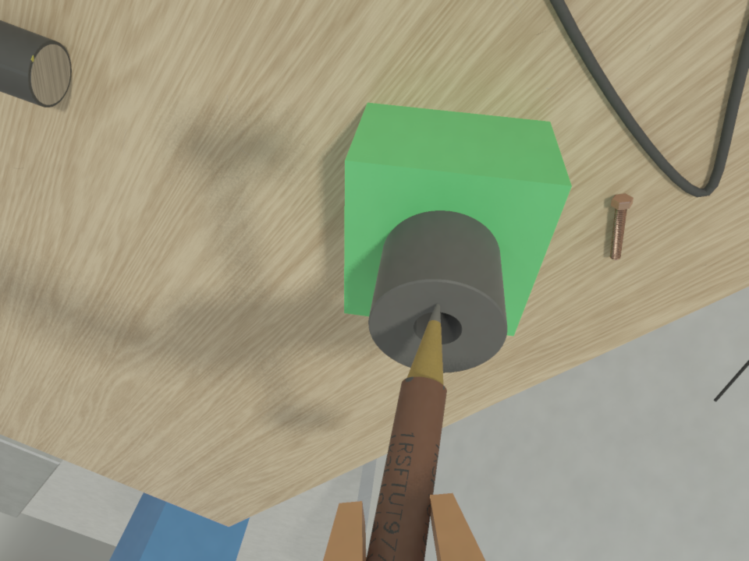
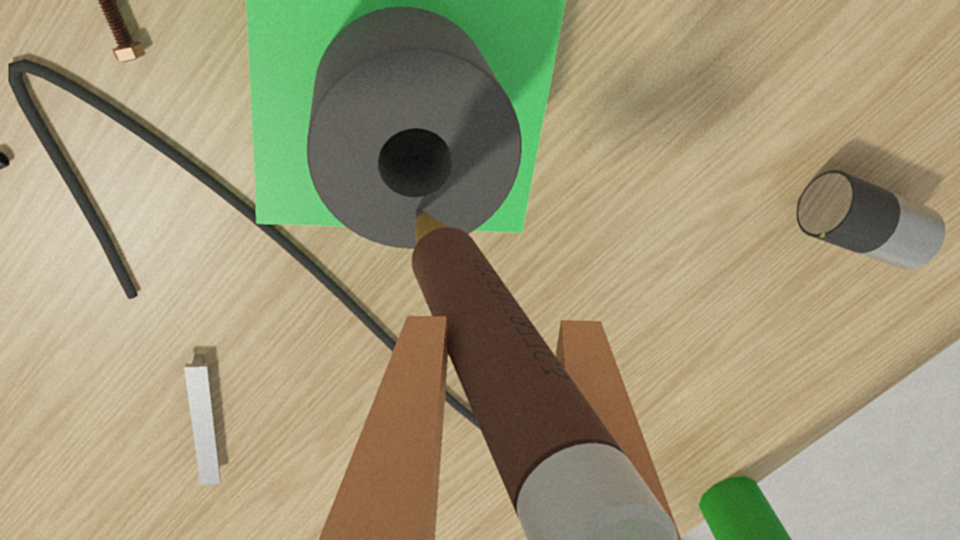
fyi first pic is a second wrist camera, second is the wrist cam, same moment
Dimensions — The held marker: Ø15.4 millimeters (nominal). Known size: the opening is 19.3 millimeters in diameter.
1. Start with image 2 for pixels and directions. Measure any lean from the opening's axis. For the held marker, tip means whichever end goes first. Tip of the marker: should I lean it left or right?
Right.
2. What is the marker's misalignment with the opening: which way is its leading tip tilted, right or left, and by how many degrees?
Left, 6 degrees
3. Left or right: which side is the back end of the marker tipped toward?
Right
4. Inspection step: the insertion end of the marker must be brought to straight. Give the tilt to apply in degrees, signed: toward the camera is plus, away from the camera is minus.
8°
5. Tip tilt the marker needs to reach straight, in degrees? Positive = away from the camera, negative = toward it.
-8°
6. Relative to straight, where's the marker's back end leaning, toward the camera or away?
It's leaning toward the camera.
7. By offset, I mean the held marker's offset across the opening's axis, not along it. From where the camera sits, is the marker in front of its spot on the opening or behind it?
behind
